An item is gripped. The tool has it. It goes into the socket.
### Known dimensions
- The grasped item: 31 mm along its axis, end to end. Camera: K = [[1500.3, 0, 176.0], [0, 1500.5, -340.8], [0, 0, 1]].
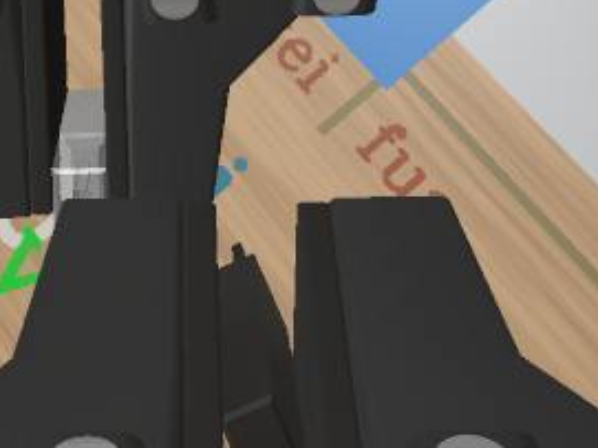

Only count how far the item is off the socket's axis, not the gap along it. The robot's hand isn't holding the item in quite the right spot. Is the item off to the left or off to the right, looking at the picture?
It's off to the right.

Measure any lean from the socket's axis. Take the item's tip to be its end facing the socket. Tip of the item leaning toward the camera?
No

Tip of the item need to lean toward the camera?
Yes

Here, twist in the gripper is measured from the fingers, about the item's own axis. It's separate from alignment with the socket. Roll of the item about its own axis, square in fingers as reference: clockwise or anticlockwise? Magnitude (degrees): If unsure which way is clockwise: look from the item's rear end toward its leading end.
24° anticlockwise

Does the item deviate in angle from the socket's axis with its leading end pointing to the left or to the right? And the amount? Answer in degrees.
1° right

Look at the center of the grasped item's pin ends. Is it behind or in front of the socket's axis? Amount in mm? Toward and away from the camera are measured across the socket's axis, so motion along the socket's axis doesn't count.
8.3 mm in front

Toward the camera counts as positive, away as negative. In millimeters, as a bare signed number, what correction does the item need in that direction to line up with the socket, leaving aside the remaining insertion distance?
-8.3

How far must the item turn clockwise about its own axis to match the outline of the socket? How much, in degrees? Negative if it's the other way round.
+22
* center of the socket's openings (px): x=80, y=209
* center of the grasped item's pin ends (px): x=244, y=263
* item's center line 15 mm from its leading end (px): x=253, y=341
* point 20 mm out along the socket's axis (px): x=65, y=310
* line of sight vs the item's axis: 20°
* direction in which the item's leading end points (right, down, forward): [0.00, 0.04, 1.00]
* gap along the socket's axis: 27.9 mm
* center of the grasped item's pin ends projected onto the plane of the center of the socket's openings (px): x=231, y=130
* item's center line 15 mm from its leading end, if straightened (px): x=254, y=363
